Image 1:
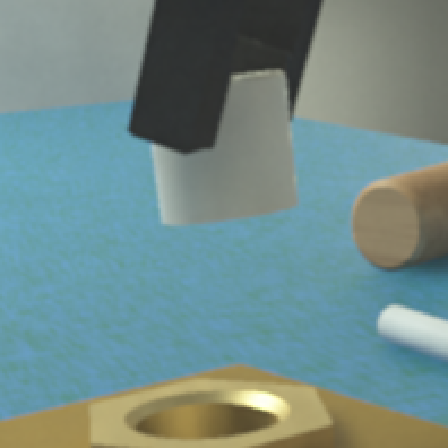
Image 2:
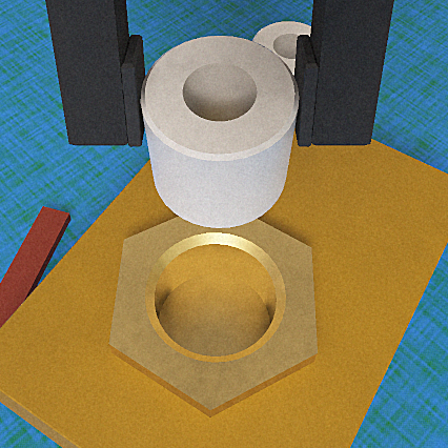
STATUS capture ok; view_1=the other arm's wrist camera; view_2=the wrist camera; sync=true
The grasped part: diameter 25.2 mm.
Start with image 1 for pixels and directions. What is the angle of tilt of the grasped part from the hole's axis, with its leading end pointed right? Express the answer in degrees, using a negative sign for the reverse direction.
4.1
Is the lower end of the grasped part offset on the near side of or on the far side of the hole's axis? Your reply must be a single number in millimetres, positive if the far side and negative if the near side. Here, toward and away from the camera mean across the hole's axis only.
-3
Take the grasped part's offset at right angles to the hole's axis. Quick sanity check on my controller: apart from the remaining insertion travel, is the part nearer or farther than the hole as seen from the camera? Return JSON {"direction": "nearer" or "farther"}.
{"direction": "nearer"}
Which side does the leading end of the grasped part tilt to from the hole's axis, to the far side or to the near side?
near side
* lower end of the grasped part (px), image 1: x=230, y=212
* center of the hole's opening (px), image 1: x=206, y=414
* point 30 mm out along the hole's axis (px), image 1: x=197, y=259
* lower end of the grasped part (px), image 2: x=219, y=168
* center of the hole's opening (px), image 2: x=215, y=293
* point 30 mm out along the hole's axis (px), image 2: x=218, y=224
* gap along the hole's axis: 39 mm
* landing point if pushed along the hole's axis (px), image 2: x=215, y=265
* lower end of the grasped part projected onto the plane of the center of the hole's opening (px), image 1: x=240, y=416
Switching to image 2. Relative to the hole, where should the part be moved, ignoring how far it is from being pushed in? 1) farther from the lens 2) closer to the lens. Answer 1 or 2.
2
